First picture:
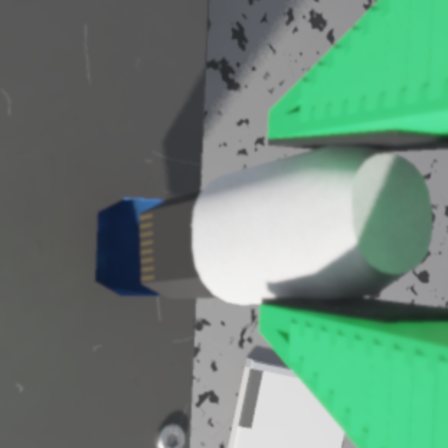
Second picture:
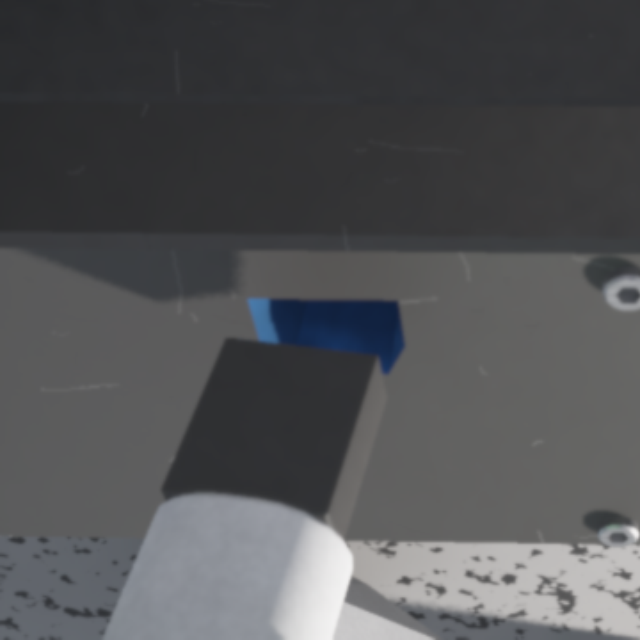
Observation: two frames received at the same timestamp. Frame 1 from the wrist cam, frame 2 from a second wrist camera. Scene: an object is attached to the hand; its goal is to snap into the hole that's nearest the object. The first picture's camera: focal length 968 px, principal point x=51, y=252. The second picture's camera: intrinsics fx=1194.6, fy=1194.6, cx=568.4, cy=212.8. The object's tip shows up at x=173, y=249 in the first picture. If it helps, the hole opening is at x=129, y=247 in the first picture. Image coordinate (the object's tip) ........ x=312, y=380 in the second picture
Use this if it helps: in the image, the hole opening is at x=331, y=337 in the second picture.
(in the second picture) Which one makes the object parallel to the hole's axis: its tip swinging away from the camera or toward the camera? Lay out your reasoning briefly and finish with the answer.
Tip at x=312, y=380
20 mm back along its center line: x=247, y=563
If it were straight, that would be at x=273, y=558
The difference has a component of 10.7 px away from the camera
At about 5.63 px/mm, that's 10.7 / 5.63 = 1.9 mm
Its rear end leans asin(1.9 / 20) = 5° that way, so its tip points toward the camera
Answer: Away
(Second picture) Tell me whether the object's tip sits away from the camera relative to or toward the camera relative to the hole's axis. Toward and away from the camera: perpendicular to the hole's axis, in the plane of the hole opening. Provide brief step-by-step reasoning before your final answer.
The second picture: tip at x=312, y=380, hole at x=331, y=337
The first picture: tip at x=173, y=249, hole at x=129, y=247
Let g be the gap along the axis, d the offset away from the second picture's camera, and s the offset to the right in the second picture
s ≈ -1.0 mm
In the second picture it looks 4.5 mm out along the axis: 0.78 g + 0.63 d = 4.5
In the first picture it looks 6.8 mm out along the axis: 0.53 g - 0.83 d - 0.18 s = 6.8
Solving: g = 8.1 mm, d = -2.8 mm
Answer: Toward
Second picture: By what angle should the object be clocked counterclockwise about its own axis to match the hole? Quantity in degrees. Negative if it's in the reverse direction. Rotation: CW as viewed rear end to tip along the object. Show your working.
Across its tip, its midline runs from x=239, y=371 to x=386, y=389
Matched to the hole, that would run from x=239, y=371 to x=386, y=389
So it's rolled about 0°
Answer: 0
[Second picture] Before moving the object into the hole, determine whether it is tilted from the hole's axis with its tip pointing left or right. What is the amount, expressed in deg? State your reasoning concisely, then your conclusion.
Tip at x=312, y=380
20 mm back along its center line: x=247, y=563
If it were straight, that would be at x=273, y=558
The difference has a component of 25.3 px left
At about 11.41 px/mm, that's 25.3 / 11.41 = 2.2 mm
Its rear end leans asin(2.2 / 20) = 6° that way, so its tip points right
Answer: Right, 6 deg
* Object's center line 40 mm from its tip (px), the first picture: x=350, y=220
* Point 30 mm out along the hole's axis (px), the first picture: x=249, y=258
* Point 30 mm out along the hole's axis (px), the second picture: x=277, y=595
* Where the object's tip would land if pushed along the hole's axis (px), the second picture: x=325, y=319
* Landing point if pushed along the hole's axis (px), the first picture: x=145, y=246
